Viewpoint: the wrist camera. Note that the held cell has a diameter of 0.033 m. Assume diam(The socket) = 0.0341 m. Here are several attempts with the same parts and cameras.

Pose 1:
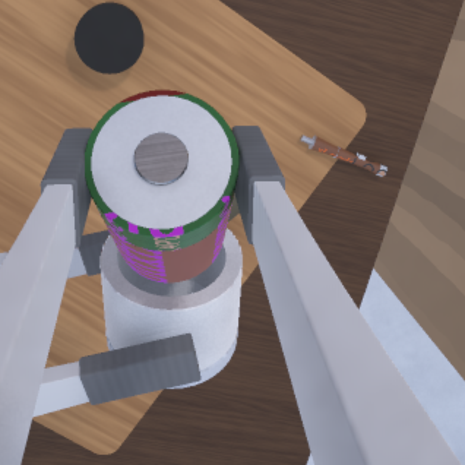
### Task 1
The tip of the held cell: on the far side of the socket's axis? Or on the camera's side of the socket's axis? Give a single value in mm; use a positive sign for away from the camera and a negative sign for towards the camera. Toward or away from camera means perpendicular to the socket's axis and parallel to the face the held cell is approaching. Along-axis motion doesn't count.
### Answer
-2.8
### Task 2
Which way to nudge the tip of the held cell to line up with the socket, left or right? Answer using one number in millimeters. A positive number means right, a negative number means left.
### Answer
+0.5

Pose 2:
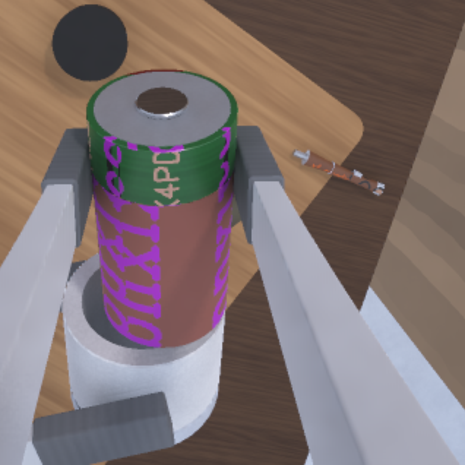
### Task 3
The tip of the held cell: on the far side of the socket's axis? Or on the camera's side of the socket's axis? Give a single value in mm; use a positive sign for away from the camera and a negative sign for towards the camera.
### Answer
-2.0
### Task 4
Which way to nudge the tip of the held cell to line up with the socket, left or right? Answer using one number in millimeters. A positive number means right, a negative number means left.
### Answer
-5.6

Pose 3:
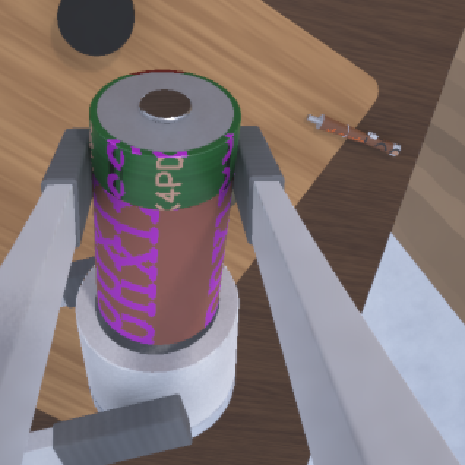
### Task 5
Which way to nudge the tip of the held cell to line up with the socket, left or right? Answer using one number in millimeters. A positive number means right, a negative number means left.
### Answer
-0.3
